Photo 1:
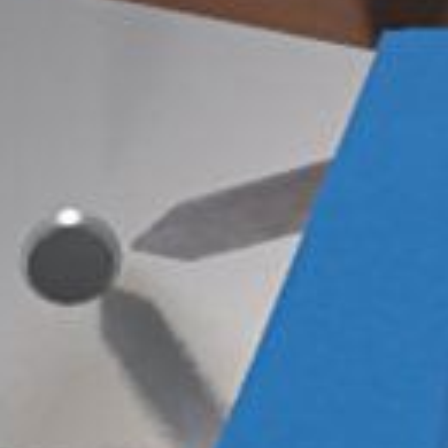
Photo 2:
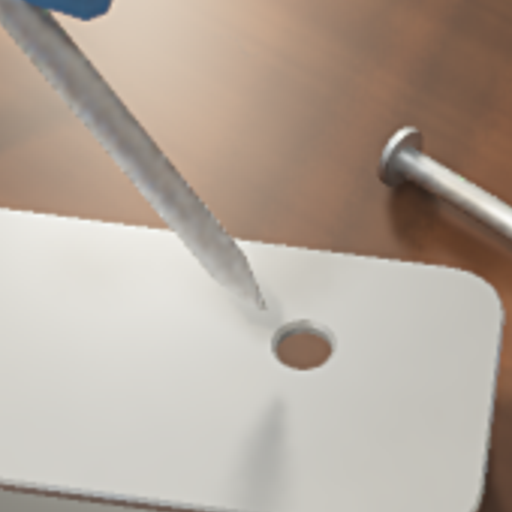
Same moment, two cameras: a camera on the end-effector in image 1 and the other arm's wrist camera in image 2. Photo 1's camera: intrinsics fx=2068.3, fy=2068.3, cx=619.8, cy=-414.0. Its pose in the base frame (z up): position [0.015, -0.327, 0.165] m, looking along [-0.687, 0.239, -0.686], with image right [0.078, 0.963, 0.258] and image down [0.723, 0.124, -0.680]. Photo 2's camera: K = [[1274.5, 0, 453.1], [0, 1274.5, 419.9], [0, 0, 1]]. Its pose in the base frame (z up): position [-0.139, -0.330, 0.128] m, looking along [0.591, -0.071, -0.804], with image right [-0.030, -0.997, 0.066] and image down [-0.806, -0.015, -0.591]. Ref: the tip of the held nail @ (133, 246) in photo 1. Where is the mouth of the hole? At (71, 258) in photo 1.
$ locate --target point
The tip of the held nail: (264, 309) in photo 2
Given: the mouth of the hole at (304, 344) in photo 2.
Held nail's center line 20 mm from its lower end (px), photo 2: (140, 158)
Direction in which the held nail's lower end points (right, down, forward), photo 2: [0.49, 0.65, 0.58]
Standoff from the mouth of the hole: 4.3 mm
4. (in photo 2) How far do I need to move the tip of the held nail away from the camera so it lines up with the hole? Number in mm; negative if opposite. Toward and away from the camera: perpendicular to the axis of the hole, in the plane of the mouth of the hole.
-1.4
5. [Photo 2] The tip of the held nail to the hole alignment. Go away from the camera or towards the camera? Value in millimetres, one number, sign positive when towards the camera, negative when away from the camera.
1.4
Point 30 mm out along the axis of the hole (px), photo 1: (109, 28)
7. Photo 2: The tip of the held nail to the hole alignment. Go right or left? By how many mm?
3.8 mm right
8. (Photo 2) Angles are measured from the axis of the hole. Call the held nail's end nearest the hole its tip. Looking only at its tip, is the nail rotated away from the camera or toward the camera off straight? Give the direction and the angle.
Toward the camera, 16.7°
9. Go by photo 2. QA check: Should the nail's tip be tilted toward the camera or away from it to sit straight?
The tip should be tilted 16.7° away from the camera.
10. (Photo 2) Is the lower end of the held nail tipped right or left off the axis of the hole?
Right
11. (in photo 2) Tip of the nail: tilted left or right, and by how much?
Right by 31.1°
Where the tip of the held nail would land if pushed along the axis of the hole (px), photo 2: (266, 336)
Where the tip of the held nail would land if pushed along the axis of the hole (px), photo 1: (127, 274)
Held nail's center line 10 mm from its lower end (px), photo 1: (226, 220)
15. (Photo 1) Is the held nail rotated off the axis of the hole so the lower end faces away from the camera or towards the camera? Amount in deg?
10.4° away
